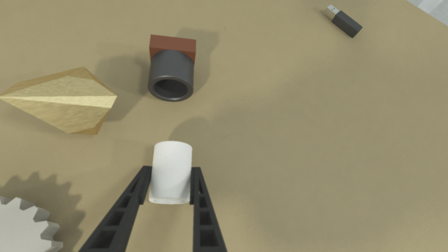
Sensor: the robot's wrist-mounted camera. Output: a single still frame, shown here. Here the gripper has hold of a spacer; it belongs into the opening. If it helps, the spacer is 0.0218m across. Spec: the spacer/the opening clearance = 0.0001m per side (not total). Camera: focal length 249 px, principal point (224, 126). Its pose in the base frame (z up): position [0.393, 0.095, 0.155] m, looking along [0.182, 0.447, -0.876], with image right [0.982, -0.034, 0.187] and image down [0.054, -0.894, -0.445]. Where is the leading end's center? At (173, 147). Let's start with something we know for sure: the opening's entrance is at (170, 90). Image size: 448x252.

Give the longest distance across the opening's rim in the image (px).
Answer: 34 px

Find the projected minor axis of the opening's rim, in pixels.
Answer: 19 px

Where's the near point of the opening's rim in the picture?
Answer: (171, 80)

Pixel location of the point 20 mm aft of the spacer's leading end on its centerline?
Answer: (171, 181)

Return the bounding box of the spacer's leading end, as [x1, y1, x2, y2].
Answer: [154, 141, 191, 153]

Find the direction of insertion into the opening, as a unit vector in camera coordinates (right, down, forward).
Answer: [-0.03, -0.89, 0.45]

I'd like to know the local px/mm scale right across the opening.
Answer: 1.6

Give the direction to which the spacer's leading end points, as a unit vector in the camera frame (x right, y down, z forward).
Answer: [-0.01, -0.90, 0.43]

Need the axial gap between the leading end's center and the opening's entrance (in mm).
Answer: 40.1 mm

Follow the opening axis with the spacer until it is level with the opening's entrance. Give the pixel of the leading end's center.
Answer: (176, 91)

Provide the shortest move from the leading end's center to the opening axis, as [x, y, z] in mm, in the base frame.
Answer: [-4.0, 0.0, 1.1]

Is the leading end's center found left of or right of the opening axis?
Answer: Right

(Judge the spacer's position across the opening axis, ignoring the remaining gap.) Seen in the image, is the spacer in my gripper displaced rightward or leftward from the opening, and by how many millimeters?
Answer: Rightward, 4.0 mm

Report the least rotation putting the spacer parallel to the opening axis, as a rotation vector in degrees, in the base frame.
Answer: [-2, 0, 1]

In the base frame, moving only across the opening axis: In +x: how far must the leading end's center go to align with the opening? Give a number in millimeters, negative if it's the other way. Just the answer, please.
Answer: -4.0

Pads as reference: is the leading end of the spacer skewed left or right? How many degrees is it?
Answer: 0°

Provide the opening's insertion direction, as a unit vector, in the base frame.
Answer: [0.00, 1.00, 0.00]
